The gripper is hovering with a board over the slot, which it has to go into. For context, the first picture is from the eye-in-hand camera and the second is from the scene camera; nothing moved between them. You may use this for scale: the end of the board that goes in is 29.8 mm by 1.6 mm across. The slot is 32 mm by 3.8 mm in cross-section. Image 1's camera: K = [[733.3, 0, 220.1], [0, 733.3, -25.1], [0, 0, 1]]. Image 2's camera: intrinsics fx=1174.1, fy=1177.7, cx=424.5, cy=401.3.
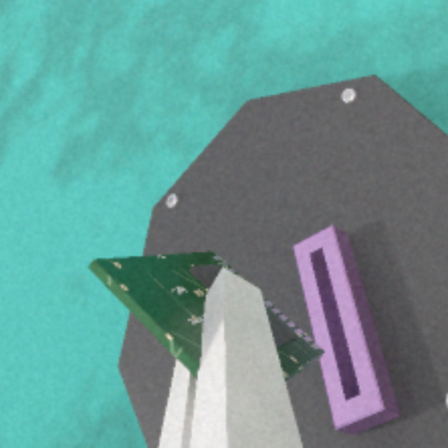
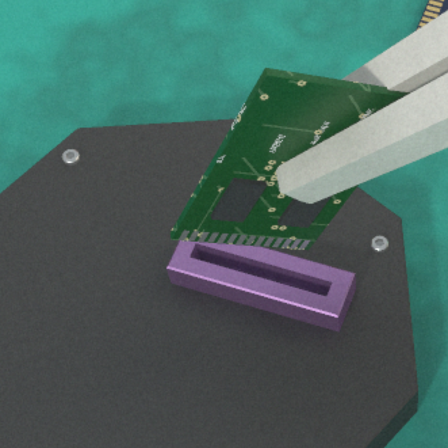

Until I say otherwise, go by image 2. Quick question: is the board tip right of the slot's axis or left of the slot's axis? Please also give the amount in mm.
2.8 mm left
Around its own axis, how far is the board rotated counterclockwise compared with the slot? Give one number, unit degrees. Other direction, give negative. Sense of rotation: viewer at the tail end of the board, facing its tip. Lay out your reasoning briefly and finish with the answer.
Across its tip, its midline runs from (170, 236) to (307, 247)
Matched to the slot, that would run from (174, 205) to (305, 278)
So it's rolled about 30° counterclockwise
Answer: 30
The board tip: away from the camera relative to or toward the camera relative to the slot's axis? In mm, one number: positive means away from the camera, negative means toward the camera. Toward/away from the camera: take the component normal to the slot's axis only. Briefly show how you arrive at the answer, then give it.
Image 2: tip at (241, 242), slot at (260, 269)
Image 1: tip at (264, 302), slot at (333, 318)
Let g be the gap along the axis, d the offset away from image 2's camera, and s the offset to the right in image 2
s ≈ -2.8 mm
In image 2 it looks 6.1 mm out along the axis: 0.52 g + 0.86 d + 0.01 s = 6.1
In image 1 it looks 13.7 mm out along the axis: 0.57 g - 0.24 d - 0.79 s = 13.7
Solving: g = 18.5 mm, d = -4.0 mm
Answer: -4.0
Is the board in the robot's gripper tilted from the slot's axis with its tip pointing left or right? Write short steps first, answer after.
Tip at (241, 242)
50 mm back along its center line: (343, 89)
If it were straight, that would be at (205, 80)
The difference has a component of 135.1 px right
At about 5.98 px/mm, that's 135.1 / 5.98 = 22.6 mm
Its tail end leans asin(22.6 / 50) = 27° that way, so its tip points left
Answer: Left
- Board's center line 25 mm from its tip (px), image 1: (222, 314)
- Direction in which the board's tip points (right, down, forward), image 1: [0.35, 0.31, 0.88]
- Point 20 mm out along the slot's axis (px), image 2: (250, 219)
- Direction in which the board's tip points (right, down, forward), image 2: [-0.47, 0.41, 0.78]
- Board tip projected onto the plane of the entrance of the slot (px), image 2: (251, 287)
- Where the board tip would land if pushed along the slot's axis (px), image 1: (314, 325)
